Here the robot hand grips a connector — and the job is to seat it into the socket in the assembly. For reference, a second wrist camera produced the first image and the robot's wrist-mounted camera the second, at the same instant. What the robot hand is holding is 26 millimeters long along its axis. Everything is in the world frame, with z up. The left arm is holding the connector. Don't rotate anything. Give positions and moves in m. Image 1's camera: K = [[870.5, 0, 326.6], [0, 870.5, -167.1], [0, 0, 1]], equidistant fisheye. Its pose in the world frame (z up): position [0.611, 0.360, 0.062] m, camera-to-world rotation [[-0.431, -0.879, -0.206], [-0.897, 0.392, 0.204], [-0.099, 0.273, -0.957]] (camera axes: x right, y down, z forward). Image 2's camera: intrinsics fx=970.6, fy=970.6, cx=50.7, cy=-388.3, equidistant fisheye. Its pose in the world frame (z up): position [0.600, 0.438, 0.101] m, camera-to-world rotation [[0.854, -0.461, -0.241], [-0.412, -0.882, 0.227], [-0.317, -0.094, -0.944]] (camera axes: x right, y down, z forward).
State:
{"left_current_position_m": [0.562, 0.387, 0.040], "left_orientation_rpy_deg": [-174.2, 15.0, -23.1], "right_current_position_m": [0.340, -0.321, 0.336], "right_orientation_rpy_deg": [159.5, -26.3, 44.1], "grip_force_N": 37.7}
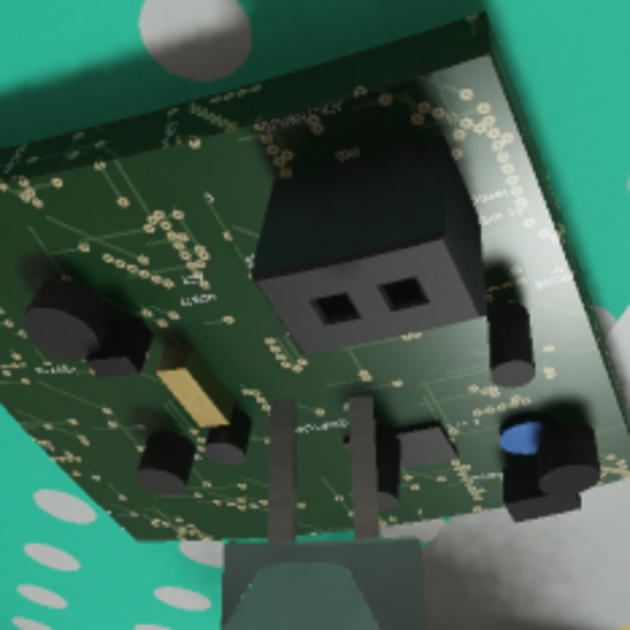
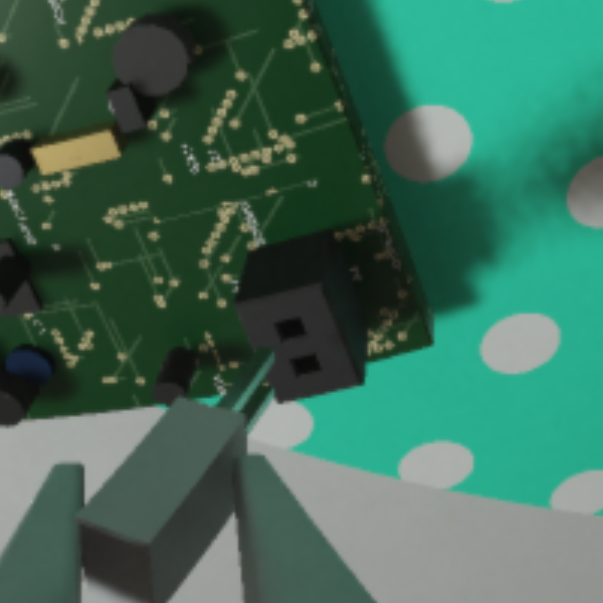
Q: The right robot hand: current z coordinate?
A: 0.336 m
